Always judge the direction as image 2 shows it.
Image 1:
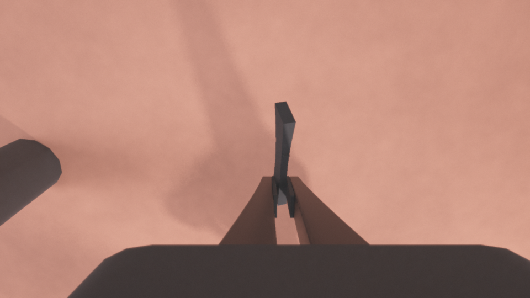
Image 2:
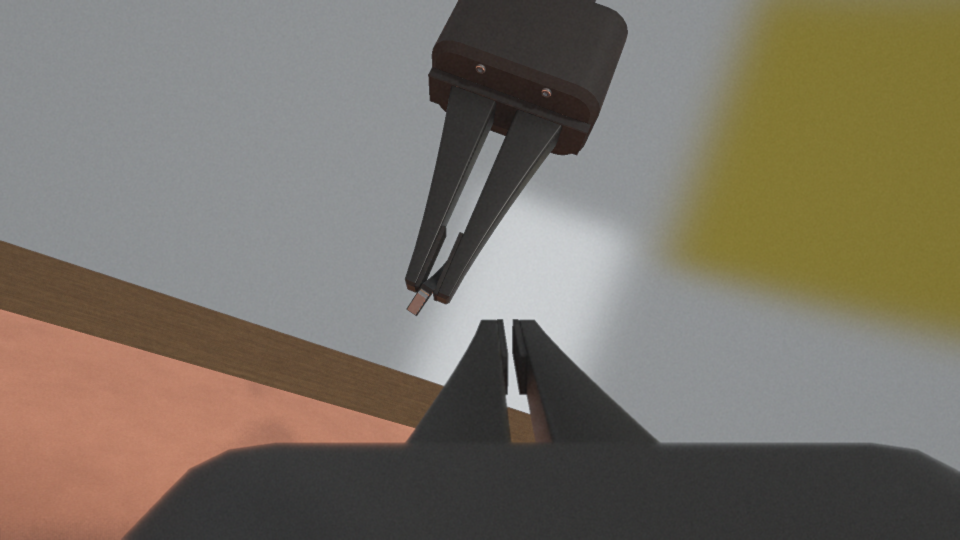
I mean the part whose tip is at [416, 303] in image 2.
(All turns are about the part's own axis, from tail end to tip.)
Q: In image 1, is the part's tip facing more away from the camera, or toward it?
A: away
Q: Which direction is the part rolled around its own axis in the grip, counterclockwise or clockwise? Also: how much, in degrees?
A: 14° clockwise
